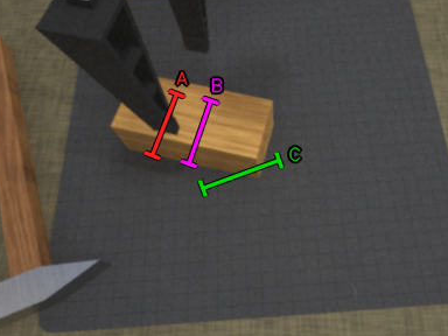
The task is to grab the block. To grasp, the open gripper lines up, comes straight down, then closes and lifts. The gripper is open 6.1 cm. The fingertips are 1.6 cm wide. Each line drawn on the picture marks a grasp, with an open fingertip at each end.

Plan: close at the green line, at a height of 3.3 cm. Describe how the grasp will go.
A finger catches its edge, and pushes it aside.
